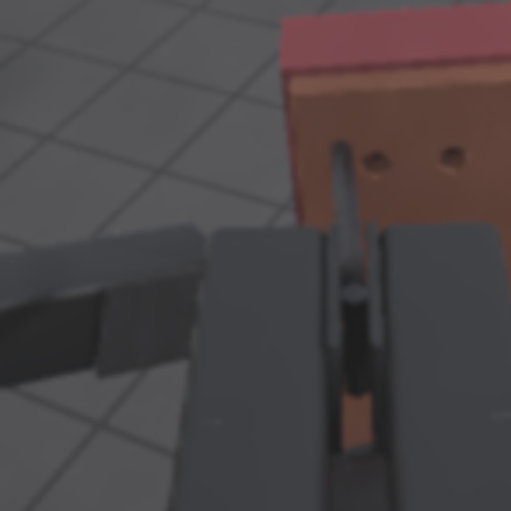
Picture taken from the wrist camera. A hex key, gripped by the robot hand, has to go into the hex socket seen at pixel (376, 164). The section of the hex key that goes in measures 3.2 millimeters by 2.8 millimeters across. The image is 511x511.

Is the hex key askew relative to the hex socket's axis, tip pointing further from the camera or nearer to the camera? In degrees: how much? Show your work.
Tip at (340, 149)
30 mm back along its center line: (354, 296)
If it were straight, that would be at (347, 317)
The difference has a component of 19.0 px nearer to the camera
At about 7.09 px/mm, that's 19.0 / 7.09 = 2.7 mm
Its rear end leans asin(2.7 / 30) = 5° that way, so its tip points further from the camera
So: 5° further
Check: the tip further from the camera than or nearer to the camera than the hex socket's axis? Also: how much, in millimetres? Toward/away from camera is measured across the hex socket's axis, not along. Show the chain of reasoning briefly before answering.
Tip at (340, 149), hex socket at (376, 164)
Gap along the axis ≈ 4.4 mm
Pushed straight in, it lands at (340, 129)
Its miss has a component of 37.6 px nearer to the camera
Scale that way ≈ 6.18 px/mm
Offset = 37.6 / 6.18 = 6.1 mm
So: 6.1 mm nearer
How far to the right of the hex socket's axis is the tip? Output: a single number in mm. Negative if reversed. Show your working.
Tip at (340, 149), hex socket at (376, 164)
Gap along the axis ≈ 4.4 mm
Pushed straight in, it lands at (340, 129)
Its miss has a component of 34.0 px to the left
Scale that way ≈ 7.59 px/mm
Offset = 34.0 / 7.59 = 4.5 mm
So: -4.5
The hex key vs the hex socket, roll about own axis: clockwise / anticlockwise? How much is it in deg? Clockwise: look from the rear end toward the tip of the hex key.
Can't tell exactly from this view: somewhere between 17° clockwise and 25° anticlockwise. I'd look again from closer, or from another side.
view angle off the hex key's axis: 31°
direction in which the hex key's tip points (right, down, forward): [-0.05, -0.39, 0.92]
